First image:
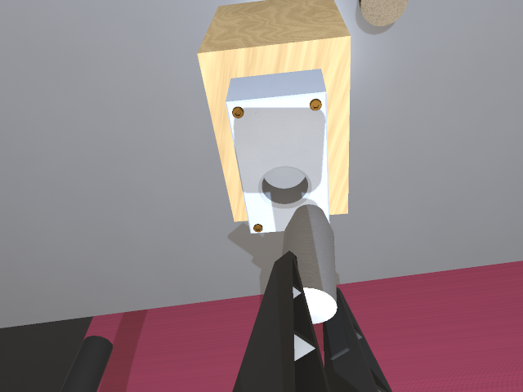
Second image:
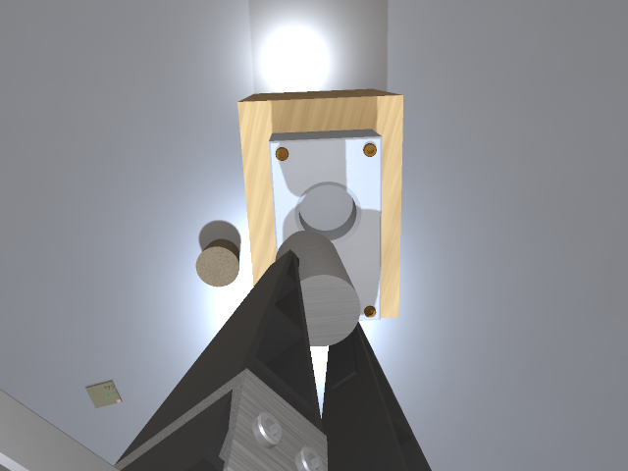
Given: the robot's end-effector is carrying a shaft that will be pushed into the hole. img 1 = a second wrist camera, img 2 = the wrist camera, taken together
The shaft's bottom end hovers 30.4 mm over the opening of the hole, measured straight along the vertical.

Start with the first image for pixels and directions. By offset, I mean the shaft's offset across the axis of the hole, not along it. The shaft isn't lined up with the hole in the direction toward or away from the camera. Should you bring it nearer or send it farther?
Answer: Farther

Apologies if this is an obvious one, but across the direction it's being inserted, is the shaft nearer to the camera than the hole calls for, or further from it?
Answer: nearer

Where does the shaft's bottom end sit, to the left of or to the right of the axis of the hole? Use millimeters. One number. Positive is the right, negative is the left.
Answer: 12.0

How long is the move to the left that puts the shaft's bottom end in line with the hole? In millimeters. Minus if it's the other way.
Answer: 12.0
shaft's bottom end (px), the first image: [309, 216]
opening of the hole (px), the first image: [284, 188]
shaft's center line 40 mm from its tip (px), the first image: [307, 279]
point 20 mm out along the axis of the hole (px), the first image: [285, 211]
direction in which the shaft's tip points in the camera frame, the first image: [0.11, -0.63, 0.77]
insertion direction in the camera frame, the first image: [0.03, -0.62, 0.78]
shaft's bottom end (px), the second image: [303, 248]
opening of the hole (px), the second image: [328, 214]
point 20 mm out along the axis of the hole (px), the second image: [331, 227]
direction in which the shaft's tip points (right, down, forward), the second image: [-0.12, -0.32, 0.94]
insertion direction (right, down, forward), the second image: [-0.04, -0.32, 0.95]
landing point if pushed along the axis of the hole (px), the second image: [302, 225]
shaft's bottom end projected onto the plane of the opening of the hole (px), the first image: [305, 179]
